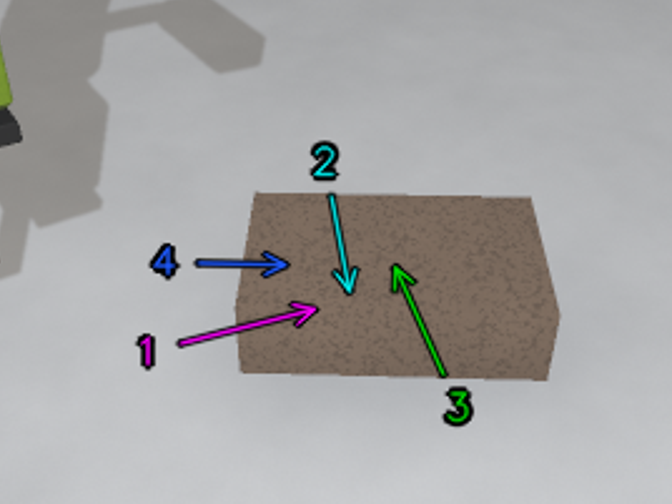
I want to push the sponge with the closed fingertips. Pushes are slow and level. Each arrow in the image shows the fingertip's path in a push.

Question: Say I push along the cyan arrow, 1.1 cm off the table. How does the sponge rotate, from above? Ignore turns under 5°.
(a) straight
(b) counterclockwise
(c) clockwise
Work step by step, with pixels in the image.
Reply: The push goes from (331, 195) to (349, 290).
In the image, it goes mostly down.
The center of mass is at (392, 280). Projected to the push's height, it's at (391, 287).
The push's line passes left of the center of mass.
Pushing down, left of the center of mass, turns it counterclockwise.
Answer: b
